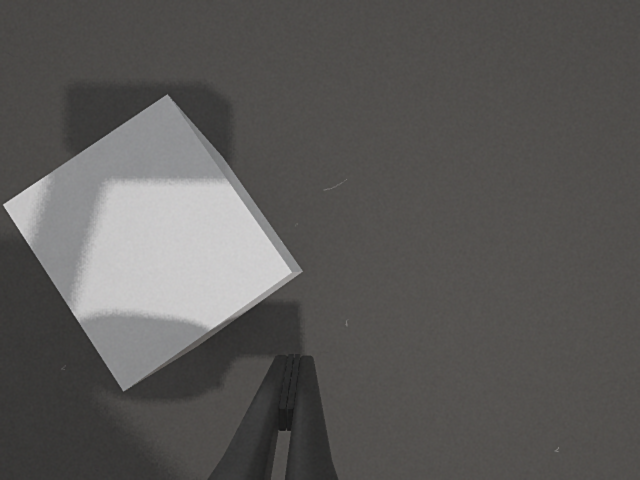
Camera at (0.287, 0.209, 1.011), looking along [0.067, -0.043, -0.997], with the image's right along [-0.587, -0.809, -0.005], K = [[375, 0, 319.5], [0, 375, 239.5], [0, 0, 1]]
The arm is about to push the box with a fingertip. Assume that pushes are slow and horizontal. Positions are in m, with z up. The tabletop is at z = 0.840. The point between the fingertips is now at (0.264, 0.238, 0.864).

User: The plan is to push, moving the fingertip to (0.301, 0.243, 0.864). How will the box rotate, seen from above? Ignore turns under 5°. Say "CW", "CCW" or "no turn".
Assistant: no turn

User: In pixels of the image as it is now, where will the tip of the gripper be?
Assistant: (229, 291)

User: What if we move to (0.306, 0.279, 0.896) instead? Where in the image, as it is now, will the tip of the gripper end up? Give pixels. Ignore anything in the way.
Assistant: (96, 356)

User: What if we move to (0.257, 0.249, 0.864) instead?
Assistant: (283, 395)

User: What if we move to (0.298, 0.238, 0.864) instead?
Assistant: (244, 292)

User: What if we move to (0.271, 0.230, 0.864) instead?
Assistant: (301, 336)

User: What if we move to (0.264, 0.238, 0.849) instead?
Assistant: (297, 354)

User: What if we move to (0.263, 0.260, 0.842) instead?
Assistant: (258, 382)
